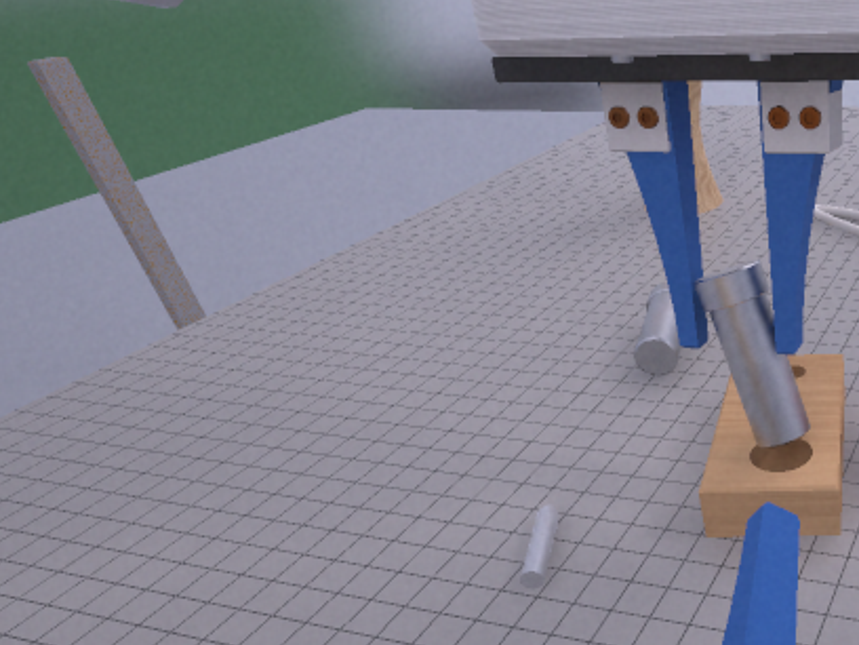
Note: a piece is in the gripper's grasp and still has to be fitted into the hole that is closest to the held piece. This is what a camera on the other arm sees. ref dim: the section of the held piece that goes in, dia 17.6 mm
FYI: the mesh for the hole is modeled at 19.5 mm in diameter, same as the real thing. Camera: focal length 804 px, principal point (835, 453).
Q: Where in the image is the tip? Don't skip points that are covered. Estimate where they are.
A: (784, 437)
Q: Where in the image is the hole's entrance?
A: (781, 453)
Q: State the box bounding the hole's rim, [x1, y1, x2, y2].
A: [749, 436, 812, 472]
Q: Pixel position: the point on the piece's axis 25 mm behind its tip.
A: (757, 361)
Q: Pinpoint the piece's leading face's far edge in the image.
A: (785, 430)
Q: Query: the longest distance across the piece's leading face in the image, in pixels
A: 51
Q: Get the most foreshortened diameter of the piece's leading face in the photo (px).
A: 14
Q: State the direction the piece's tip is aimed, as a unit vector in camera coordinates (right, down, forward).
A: [0.30, 0.90, 0.31]
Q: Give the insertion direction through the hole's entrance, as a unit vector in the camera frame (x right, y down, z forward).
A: [0.04, 0.82, 0.57]
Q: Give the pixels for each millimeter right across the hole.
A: 3.3
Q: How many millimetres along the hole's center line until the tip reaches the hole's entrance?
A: 4.2 mm
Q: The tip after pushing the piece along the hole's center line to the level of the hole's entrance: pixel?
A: (785, 448)
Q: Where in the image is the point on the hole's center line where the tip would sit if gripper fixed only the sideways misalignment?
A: (780, 442)
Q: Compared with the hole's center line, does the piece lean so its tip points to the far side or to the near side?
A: Near side
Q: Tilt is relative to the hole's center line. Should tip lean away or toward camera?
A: away
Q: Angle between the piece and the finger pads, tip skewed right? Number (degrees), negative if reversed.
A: 18
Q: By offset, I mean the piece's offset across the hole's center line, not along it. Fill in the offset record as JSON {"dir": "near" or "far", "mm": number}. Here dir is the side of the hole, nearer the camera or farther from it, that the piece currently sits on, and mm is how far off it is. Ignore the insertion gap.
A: {"dir": "far", "mm": 2.4}
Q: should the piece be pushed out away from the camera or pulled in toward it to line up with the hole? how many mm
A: pulled in toward the camera, 2.4 mm
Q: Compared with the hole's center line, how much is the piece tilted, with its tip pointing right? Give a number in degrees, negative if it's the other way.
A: 13
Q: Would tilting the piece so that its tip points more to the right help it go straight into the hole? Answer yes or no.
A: no
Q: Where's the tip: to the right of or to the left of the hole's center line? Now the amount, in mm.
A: 1.5 mm right
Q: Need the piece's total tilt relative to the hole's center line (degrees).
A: 21
